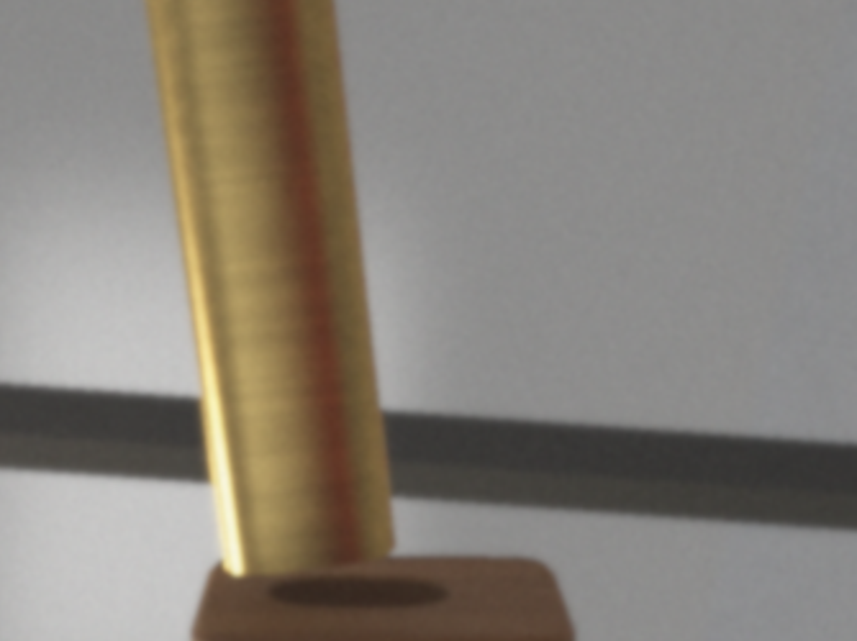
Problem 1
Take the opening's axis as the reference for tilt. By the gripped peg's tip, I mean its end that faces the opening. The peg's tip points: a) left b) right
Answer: b

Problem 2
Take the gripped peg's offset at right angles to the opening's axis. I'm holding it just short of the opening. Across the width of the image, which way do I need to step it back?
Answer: To the right.

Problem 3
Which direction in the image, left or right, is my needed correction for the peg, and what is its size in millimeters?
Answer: Right, 3.8 mm
